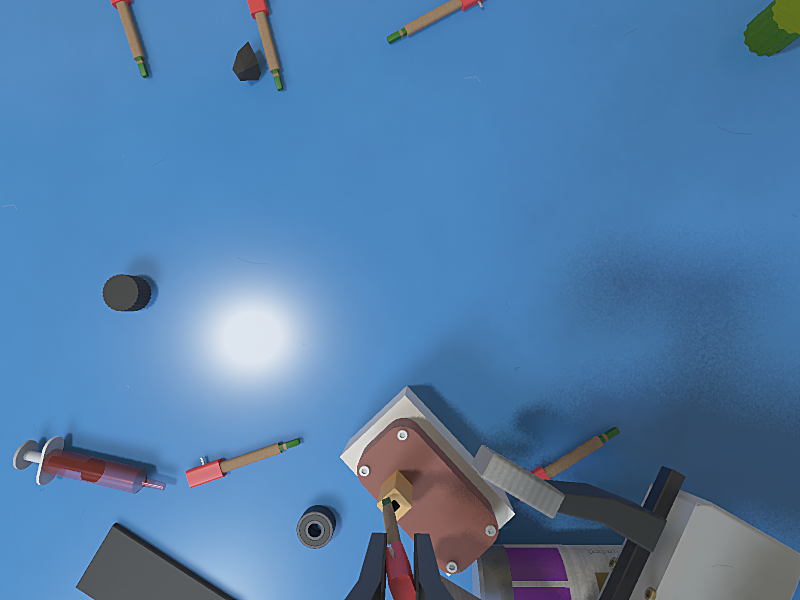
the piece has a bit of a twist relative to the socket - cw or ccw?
cw
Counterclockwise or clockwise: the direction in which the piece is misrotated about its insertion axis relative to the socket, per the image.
clockwise
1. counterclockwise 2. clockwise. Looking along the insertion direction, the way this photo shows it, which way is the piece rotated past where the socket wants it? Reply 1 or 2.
2
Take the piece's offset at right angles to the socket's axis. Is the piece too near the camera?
Yes
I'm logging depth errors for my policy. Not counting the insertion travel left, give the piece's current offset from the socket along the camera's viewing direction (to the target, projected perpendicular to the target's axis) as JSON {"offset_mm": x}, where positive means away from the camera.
{"offset_mm": -2.4}
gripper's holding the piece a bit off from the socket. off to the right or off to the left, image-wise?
to the left
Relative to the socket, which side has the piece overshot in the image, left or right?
Left
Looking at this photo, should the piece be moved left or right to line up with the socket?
It should be moved right.
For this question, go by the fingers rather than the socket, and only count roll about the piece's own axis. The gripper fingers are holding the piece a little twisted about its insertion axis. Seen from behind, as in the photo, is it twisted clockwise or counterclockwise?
Counterclockwise
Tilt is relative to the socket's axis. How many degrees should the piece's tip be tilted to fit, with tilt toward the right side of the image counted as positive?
8.0°
